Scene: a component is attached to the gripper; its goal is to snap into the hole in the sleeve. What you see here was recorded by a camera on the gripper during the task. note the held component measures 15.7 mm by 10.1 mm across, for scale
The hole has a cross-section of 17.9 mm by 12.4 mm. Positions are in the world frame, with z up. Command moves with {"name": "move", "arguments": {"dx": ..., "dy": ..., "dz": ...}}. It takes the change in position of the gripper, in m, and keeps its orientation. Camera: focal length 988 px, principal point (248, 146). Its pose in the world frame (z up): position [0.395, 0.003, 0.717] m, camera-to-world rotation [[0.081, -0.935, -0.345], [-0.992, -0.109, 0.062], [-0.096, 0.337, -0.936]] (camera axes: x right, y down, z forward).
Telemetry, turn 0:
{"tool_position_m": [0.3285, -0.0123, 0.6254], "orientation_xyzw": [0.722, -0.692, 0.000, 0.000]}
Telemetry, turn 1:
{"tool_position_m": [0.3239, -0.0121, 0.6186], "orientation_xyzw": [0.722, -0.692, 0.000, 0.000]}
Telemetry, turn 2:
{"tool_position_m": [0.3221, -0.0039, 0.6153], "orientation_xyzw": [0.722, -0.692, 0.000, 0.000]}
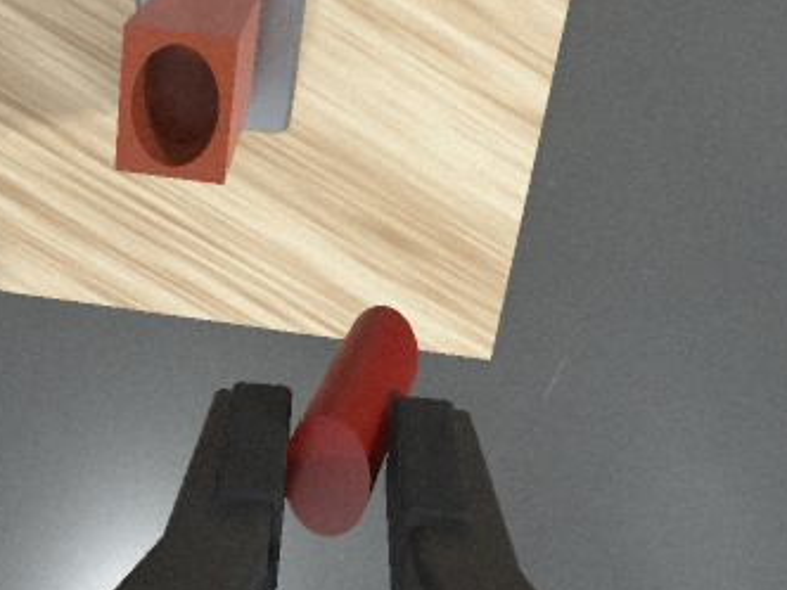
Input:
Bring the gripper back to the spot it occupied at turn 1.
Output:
{"name": "move", "arguments": {"dx": 0.0018, "dy": -0.0082, "dz": 0.0033}}
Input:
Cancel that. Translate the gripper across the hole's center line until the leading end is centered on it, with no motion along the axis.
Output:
{"name": "move", "arguments": {"dx": 0.0291, "dy": 0.0320, "dz": 0.0000}}
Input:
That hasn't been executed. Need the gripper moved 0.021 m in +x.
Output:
{"name": "move", "arguments": {"dx": 0.0210, "dy": 0.0000, "dz": 0.0000}}
